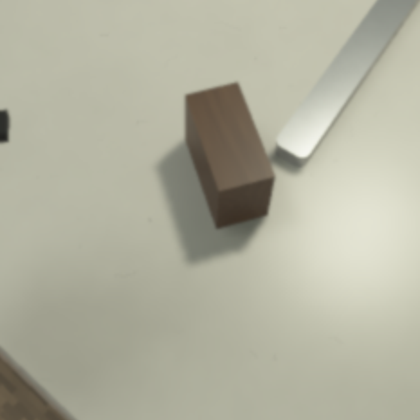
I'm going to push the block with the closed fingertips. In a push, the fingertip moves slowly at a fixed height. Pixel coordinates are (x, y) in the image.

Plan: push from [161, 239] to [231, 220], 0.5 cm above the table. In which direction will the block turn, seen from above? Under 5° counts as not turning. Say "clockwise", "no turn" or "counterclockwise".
counterclockwise

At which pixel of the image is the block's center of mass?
[227, 156]

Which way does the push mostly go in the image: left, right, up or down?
right
